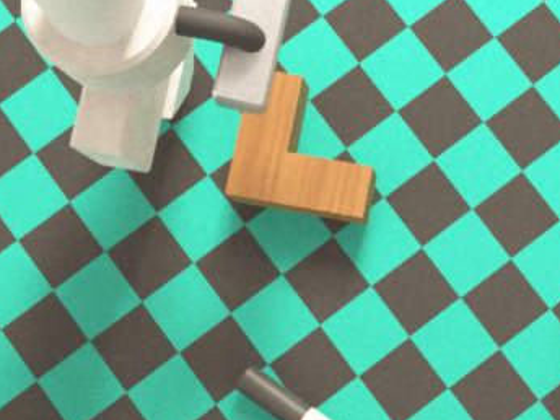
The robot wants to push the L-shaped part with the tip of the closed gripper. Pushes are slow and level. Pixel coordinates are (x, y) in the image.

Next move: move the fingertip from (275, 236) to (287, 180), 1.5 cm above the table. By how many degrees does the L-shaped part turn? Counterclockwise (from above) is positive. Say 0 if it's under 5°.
0
